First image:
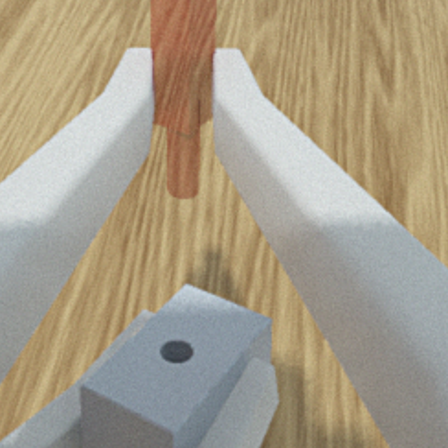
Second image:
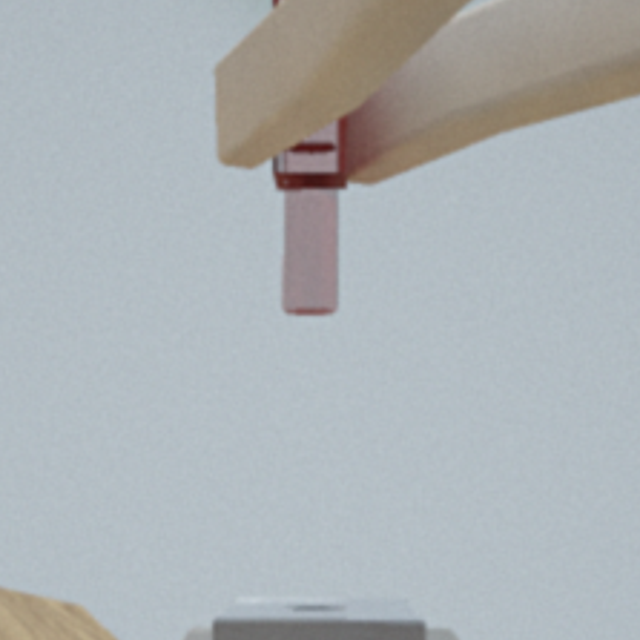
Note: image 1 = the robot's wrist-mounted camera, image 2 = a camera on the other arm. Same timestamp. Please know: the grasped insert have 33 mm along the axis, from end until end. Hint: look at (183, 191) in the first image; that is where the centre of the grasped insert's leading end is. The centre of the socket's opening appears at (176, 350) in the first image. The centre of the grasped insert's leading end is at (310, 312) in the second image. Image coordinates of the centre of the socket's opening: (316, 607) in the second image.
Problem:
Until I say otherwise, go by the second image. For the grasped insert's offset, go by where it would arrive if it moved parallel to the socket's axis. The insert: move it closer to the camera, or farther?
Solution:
Closer
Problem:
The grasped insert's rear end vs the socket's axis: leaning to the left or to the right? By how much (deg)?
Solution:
0°
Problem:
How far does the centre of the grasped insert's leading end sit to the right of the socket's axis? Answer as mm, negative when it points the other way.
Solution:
-0.6
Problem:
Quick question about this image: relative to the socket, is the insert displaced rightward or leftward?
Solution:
It's displaced leftward.
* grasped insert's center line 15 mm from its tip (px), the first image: (183, 98)
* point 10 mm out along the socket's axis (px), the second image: (316, 493)
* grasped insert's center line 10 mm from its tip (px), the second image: (310, 199)
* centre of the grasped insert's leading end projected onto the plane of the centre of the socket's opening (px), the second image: (308, 605)
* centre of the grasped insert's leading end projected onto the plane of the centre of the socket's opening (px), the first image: (183, 338)
